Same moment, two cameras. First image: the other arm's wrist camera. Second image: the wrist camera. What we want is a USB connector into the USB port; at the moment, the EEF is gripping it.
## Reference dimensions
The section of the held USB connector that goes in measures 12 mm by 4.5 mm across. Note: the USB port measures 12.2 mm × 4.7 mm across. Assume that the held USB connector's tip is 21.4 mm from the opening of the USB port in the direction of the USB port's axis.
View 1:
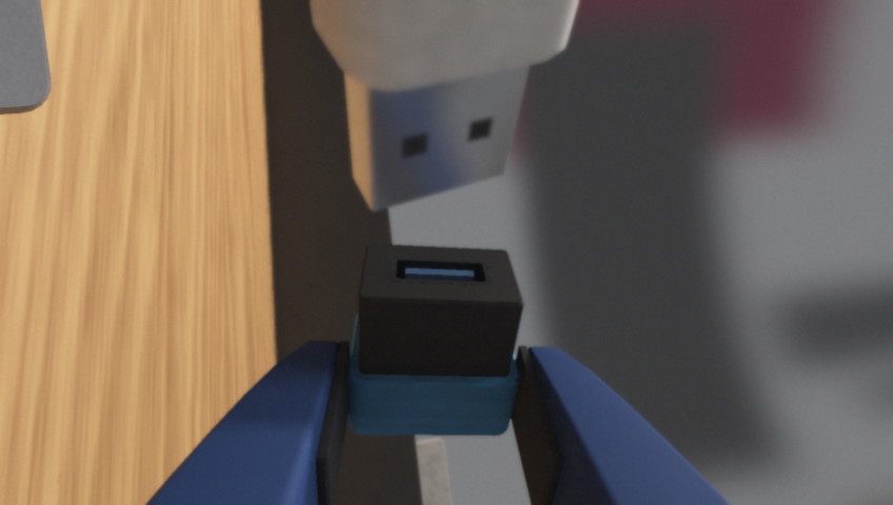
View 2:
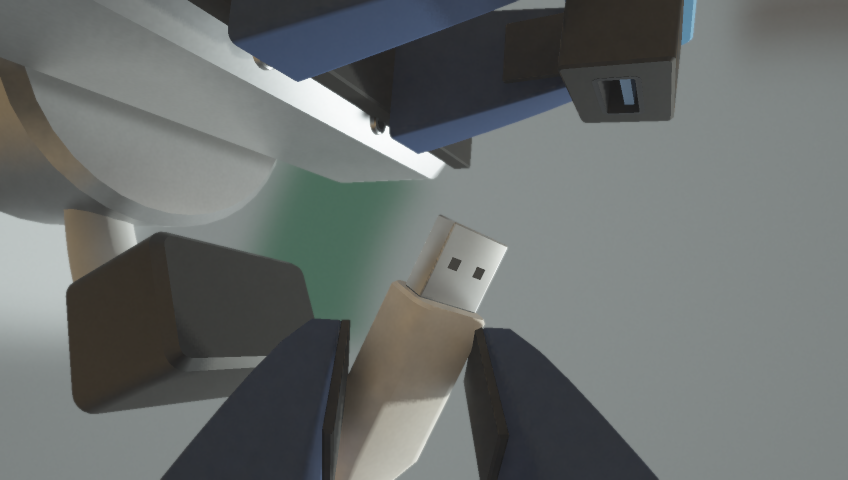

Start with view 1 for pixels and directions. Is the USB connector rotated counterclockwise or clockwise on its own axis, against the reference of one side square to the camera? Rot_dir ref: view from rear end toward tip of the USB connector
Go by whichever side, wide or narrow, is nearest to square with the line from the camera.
counterclockwise

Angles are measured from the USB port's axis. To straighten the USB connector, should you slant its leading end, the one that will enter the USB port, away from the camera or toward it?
toward

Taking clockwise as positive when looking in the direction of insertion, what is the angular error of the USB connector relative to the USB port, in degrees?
-25°

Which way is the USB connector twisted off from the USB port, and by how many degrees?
Counterclockwise, 25°

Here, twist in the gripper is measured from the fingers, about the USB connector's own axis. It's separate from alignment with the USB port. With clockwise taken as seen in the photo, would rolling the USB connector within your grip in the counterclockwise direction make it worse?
No

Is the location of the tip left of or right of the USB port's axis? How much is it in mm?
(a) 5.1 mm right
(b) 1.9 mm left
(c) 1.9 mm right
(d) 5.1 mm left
b

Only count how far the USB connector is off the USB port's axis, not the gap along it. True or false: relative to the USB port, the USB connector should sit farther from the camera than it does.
True

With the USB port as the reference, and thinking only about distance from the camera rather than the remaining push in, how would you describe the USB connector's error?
Closer to the camera than the target
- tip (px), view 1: [430, 176]
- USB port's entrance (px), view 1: [440, 270]
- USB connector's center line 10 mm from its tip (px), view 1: [439, 66]
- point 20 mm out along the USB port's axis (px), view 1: [454, 128]
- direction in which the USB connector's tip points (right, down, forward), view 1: [-0.09, 0.63, 0.77]
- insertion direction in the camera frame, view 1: [-0.09, 0.85, 0.51]
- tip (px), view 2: [474, 230]
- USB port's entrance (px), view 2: [619, 97]
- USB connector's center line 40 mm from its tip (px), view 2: [365, 455]
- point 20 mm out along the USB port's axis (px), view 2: [604, 234]
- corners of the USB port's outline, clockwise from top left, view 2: [597, 80], [635, 78], [639, 112], [607, 113]
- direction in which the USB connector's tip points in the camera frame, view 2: [0.43, -0.90, -0.08]
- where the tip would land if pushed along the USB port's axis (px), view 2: [492, 95]
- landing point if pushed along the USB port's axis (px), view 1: [416, 364]

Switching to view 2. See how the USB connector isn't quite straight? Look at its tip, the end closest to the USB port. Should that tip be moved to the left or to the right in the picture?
Left

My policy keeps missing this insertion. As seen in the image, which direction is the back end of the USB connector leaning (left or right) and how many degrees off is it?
Left, 19 degrees
